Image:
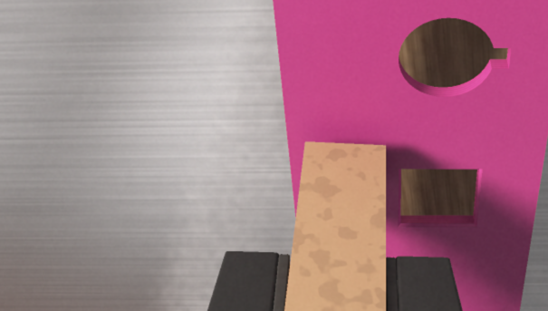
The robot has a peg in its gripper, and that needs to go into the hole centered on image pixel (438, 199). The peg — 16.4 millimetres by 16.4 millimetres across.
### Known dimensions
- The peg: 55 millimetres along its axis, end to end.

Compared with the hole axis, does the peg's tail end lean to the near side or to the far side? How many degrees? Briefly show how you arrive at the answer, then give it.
Tip at [344, 172]
30 mm back along its center line: [337, 289]
If it were straight, that would be at [337, 286]
The difference has a component of 2.6 px to the far side
At about 3.62 px/mm, that's 2.6 / 3.62 = 0.7 mm
Its tail end leans asin(0.7 / 30) = 1° that way, so its tip points to the near side
Final answer: far side, 1 degree
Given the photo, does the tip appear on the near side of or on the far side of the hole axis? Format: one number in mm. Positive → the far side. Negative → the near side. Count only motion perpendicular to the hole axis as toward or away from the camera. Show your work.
Tip at [344, 172], hole at [438, 199]
Gap along the axis ≈ 4.1 mm
Pushed straight in, it lands at [345, 159]
Its miss has a component of 39.9 px to the near side
Scale that way ≈ 3.36 px/mm
Offset = 39.9 / 3.36 = 11.9 mm
Final answer: -11.9
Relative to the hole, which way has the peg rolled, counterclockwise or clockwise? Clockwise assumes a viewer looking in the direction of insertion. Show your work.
Across its tip, its midline runs from [305, 170] to [383, 174]
Matched to the hole, that would run from [305, 172] to [383, 172]
So it's rolled about 4° clockwise
Final answer: clockwise
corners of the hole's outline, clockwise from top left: [401, 171], [479, 171], [474, 225], [400, 225]
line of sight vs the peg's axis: 44 degrees
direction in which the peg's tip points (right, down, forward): [0.05, -0.62, 0.78]
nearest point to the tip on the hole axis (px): [439, 212]
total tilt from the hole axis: 1 degree
